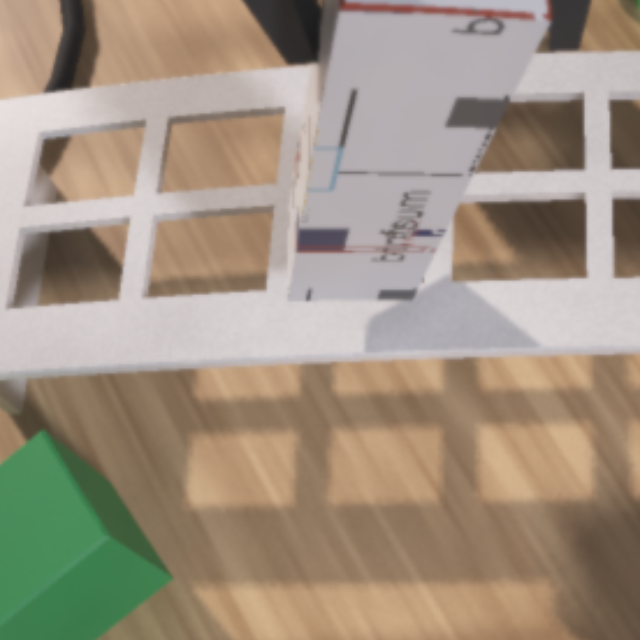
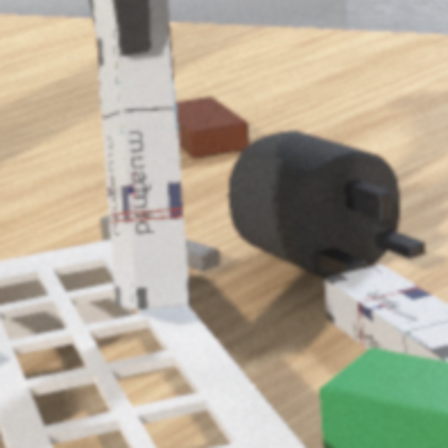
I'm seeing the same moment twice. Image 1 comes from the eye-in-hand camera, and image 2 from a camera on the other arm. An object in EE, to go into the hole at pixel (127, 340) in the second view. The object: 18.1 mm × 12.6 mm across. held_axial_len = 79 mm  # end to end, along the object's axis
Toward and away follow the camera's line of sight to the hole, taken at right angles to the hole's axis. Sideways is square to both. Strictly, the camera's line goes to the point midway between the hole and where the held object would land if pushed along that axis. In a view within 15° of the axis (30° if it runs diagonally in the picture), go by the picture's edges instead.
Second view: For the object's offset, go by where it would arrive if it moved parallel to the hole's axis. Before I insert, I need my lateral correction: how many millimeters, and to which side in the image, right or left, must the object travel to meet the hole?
6.6 mm, left

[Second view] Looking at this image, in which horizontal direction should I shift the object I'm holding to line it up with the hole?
To the left.

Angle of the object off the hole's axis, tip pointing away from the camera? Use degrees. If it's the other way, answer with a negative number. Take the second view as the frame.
-18

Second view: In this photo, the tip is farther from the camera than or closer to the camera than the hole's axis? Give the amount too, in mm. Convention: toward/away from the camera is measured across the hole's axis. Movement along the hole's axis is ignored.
1.6 mm farther

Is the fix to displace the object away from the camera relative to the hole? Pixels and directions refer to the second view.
No

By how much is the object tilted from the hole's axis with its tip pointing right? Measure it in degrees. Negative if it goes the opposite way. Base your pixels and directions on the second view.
-3

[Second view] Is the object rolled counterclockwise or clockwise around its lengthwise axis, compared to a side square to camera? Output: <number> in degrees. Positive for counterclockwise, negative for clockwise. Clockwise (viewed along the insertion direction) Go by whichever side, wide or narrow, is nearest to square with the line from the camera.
17

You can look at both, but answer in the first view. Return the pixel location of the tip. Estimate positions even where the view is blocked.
(349, 260)

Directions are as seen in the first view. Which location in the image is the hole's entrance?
(359, 242)

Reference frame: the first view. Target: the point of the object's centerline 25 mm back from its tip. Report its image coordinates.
(369, 192)

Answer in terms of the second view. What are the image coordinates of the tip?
(152, 306)

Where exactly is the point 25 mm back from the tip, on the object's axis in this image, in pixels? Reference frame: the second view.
(144, 199)

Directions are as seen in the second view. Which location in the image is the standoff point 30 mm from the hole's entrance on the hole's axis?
(112, 219)

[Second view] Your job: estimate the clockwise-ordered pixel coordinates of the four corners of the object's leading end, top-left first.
(118, 306), (164, 302), (187, 305), (138, 310)

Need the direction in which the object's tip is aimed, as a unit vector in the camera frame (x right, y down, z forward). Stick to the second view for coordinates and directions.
[0.07, 1.00, 0.05]

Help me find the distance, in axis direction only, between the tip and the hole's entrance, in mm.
7.2

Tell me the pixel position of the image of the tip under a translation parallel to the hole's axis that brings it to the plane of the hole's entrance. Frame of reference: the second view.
(155, 334)

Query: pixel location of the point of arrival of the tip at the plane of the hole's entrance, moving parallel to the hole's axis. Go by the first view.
(358, 282)
